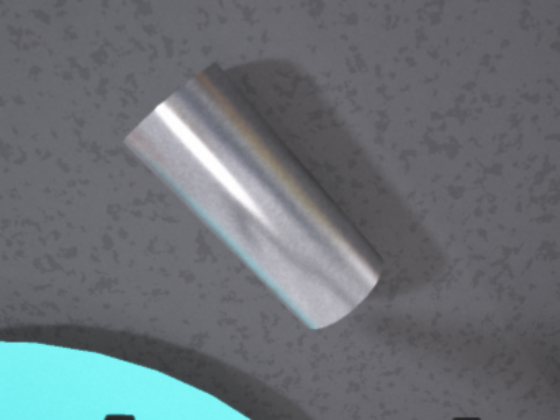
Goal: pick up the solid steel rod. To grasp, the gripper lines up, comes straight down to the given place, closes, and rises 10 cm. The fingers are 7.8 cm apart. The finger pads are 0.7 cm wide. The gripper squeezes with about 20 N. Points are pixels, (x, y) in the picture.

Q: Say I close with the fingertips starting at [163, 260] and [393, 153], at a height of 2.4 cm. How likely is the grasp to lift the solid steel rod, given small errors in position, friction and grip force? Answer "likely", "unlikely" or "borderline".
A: borderline
